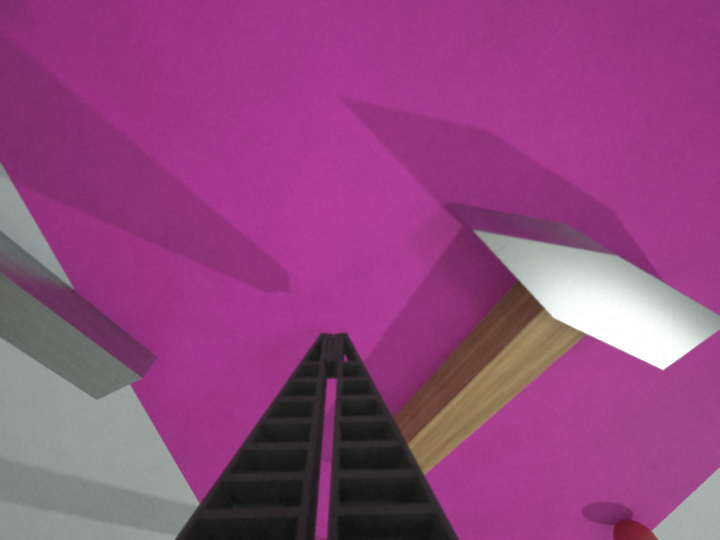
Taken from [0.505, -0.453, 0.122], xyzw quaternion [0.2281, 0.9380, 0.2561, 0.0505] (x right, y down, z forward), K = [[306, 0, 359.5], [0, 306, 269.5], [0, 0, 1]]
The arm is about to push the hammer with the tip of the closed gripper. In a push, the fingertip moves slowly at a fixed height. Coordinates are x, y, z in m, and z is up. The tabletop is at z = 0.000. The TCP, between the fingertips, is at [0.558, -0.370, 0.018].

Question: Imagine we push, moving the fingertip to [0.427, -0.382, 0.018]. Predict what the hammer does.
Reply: It slides, and turns clockwise by about 50° (seen from above).

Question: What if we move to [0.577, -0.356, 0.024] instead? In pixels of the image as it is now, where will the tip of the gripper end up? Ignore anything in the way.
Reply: [314, 385]
